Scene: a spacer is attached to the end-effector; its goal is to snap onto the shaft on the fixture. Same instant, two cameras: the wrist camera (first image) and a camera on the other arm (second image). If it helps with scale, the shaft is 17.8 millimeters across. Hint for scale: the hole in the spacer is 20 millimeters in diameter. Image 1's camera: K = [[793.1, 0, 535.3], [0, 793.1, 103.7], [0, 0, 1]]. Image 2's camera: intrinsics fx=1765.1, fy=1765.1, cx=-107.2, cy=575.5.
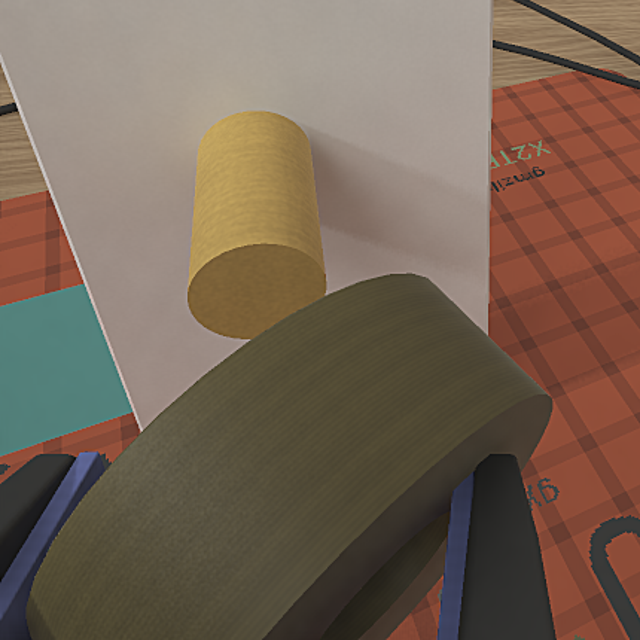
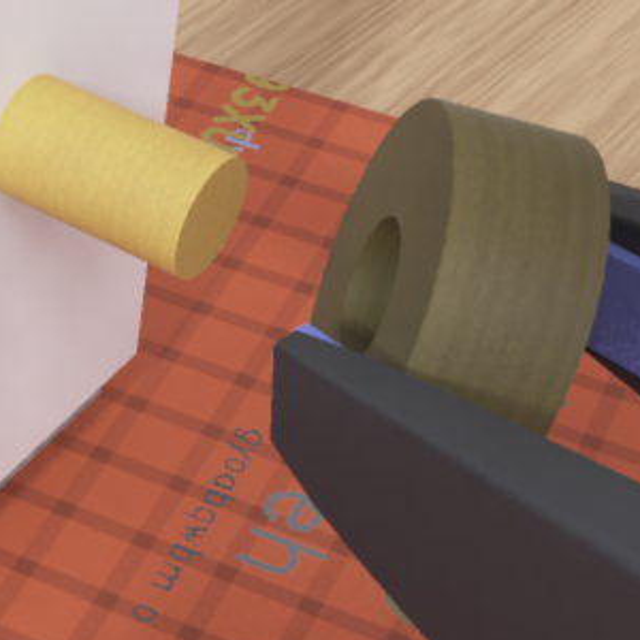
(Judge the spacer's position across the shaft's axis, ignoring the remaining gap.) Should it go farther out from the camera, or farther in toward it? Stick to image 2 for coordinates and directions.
Farther in toward the camera, 1.1 mm.

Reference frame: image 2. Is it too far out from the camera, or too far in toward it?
Too far out from the camera, 1.1 mm.

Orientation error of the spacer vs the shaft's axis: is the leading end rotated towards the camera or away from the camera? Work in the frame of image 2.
towards

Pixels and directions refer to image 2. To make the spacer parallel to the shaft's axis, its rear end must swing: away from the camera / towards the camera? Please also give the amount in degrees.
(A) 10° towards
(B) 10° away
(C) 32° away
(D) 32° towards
D
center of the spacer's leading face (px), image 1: x=271, y=450
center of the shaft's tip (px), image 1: x=258, y=293
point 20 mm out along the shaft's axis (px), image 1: x=262, y=419
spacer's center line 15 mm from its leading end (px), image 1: x=356, y=556
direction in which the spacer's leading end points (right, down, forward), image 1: [-0.72, -0.56, 0.40]
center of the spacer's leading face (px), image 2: x=368, y=291
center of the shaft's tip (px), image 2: x=211, y=219
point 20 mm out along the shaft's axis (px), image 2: x=340, y=278
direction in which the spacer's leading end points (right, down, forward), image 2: [-0.97, -0.23, -0.07]
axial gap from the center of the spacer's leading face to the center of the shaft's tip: 23.8 mm
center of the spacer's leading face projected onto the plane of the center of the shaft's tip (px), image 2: x=214, y=220
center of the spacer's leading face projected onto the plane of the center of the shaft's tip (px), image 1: x=266, y=295

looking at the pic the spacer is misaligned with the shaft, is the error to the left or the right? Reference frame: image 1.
to the right

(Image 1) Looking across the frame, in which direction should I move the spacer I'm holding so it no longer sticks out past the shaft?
To the left.

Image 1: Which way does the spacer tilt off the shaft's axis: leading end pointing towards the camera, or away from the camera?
towards

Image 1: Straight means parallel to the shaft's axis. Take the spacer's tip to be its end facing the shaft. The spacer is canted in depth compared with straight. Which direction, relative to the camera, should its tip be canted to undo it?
Away from the camera
